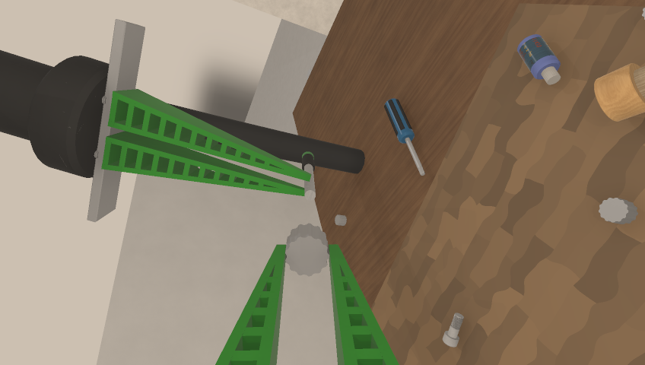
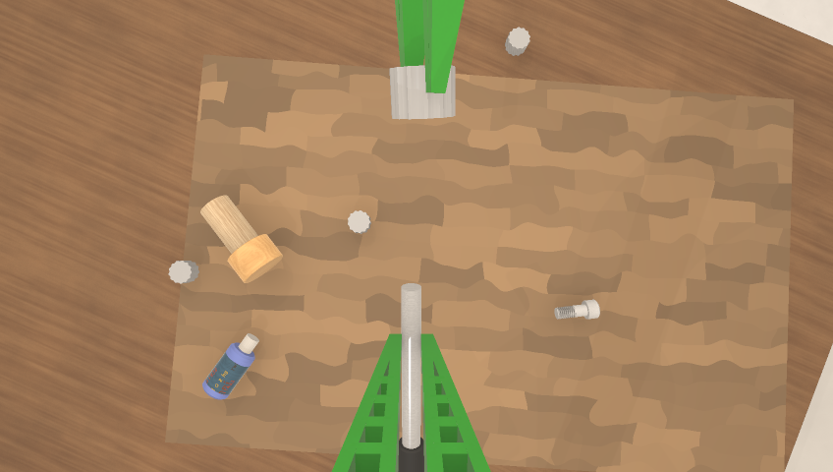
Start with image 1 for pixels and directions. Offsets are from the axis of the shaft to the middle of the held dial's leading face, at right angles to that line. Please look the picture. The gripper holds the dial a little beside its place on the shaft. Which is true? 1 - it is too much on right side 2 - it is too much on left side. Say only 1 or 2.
2
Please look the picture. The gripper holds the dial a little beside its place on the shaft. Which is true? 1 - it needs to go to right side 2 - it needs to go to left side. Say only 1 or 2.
1
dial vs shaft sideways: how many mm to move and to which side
3 mm, right
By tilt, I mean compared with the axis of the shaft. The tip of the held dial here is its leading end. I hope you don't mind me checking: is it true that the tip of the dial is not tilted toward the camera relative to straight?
Yes
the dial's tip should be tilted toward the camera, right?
yes
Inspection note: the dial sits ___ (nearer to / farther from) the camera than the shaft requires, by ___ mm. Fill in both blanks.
Farther from, 3 mm
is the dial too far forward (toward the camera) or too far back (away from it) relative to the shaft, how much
too far back, 3 mm
